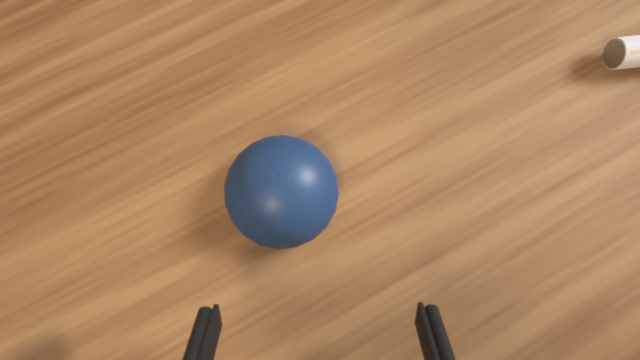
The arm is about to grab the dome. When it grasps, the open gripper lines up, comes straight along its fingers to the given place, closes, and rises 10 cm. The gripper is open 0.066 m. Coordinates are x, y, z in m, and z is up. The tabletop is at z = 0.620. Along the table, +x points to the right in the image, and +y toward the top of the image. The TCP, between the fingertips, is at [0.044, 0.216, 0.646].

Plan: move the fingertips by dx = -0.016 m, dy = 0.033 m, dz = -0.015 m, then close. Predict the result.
It slips out as the fingers close.
